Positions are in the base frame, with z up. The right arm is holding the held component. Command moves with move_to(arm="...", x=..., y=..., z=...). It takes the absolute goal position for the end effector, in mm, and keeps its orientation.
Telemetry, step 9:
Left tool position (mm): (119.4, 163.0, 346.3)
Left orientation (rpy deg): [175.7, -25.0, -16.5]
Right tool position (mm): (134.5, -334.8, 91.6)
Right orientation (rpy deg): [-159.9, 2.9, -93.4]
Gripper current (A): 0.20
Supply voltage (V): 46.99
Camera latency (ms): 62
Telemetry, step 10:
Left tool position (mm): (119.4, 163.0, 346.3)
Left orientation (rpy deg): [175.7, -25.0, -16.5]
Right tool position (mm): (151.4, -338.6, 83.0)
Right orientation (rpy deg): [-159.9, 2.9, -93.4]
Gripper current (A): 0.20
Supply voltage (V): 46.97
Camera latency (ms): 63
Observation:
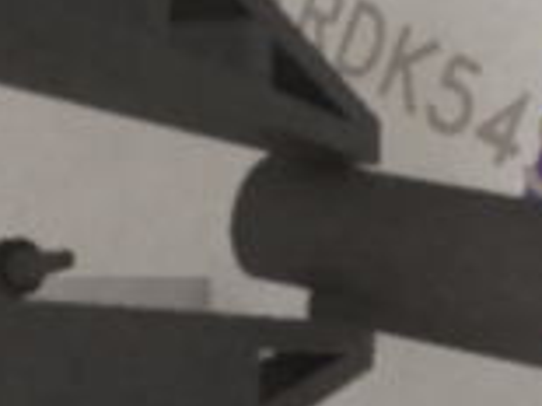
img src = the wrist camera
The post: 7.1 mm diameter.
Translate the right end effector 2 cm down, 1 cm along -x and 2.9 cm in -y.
move_to(arm="right", x=141.4, y=-367.6, z=63.0)
